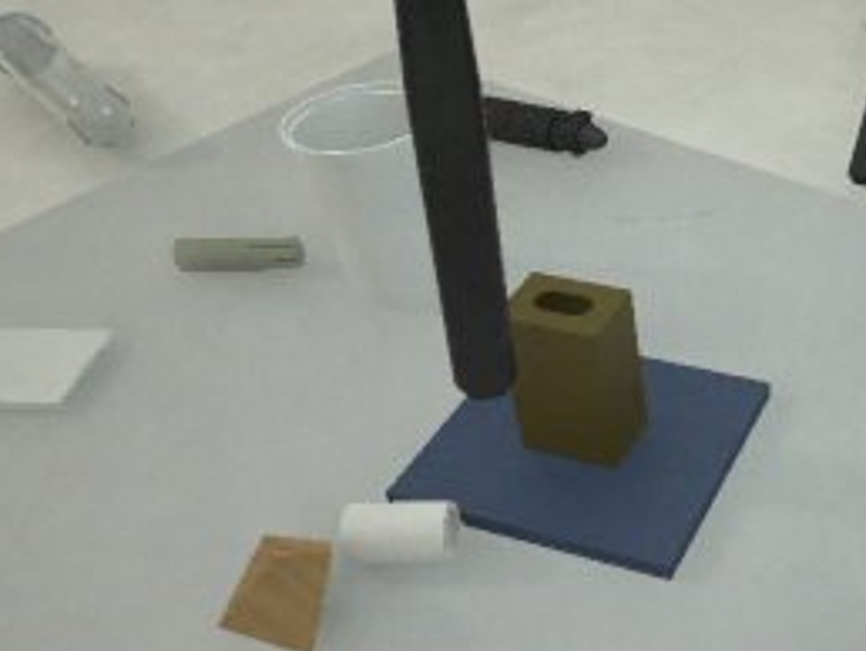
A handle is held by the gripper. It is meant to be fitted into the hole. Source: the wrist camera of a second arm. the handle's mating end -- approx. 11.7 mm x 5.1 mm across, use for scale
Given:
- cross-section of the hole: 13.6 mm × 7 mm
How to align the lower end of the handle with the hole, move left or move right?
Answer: Right
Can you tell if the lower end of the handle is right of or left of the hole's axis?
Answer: Left
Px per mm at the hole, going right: 4.8
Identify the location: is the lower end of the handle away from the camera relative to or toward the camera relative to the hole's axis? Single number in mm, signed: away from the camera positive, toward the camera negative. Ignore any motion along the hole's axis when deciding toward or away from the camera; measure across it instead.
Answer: -29.0
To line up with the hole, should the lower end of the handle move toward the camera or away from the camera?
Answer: Away
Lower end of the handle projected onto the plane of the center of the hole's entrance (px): (490, 405)
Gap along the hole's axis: 2.7 mm
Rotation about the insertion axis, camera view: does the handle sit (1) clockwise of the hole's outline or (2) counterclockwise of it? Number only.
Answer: 2
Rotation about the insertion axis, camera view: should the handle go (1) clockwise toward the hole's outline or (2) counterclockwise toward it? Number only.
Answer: 1
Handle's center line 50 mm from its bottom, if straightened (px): (428, 154)
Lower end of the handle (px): (488, 394)
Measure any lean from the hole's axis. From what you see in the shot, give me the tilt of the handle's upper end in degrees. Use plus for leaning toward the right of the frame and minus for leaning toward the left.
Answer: 4°
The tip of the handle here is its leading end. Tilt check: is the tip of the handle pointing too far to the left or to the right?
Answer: left
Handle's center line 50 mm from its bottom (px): (451, 148)
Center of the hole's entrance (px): (563, 303)
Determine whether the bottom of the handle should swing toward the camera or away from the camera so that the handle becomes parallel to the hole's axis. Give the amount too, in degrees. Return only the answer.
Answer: Away, 1 degree
